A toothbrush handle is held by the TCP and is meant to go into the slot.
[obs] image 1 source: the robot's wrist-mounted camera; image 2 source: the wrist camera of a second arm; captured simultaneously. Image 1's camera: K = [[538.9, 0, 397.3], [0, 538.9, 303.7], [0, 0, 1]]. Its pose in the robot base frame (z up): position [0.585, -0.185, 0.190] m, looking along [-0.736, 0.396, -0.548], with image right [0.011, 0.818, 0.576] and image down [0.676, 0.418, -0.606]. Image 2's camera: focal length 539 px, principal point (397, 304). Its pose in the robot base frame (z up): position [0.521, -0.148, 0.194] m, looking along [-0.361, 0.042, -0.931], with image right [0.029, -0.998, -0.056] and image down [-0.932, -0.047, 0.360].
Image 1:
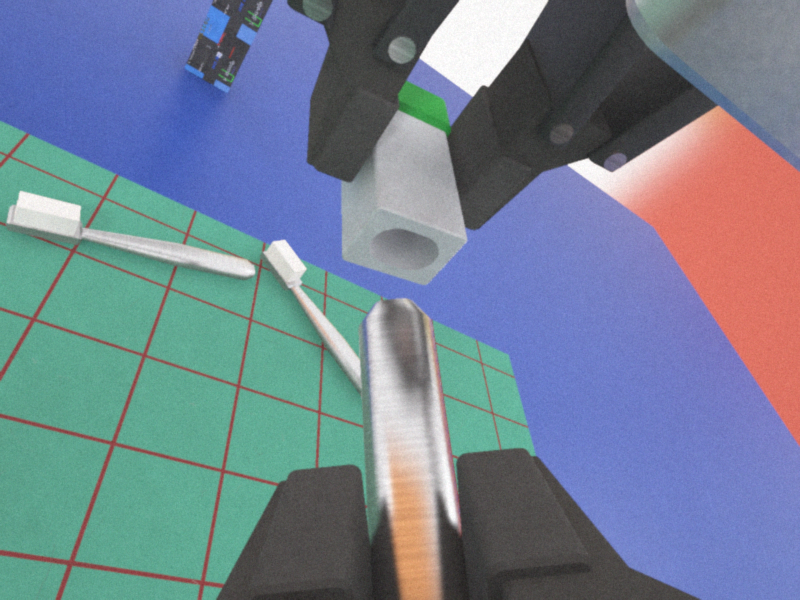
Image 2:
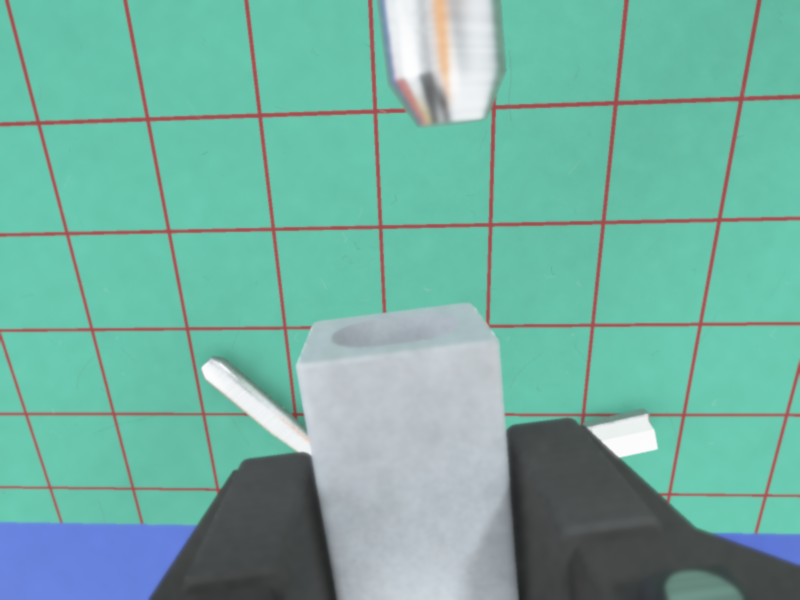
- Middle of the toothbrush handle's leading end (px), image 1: (393, 307)
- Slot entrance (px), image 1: (404, 250)
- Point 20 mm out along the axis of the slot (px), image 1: (412, 330)
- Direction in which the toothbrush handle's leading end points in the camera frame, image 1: [-0.08, -0.80, 0.59]
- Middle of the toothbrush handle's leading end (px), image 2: (452, 122)
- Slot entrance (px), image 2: (394, 329)
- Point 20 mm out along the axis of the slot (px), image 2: (372, 153)
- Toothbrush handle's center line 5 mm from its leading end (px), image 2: (446, 67)
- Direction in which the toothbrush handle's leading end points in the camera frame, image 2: [0.13, 0.96, 0.24]
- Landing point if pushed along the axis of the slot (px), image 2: (471, 337)
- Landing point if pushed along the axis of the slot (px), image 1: (386, 217)
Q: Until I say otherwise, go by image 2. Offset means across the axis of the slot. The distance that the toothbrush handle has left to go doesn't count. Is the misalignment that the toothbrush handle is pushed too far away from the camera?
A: No
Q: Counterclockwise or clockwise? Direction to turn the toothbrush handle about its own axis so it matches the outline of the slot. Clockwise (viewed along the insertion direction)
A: Clockwise
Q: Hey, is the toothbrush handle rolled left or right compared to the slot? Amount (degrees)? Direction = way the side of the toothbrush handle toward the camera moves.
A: Right, 33°
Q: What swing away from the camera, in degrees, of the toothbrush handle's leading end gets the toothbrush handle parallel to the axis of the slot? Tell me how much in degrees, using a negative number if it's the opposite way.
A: 0
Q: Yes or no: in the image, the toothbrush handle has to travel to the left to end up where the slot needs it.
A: Yes
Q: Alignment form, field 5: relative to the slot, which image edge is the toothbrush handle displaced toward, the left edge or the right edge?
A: Right edge
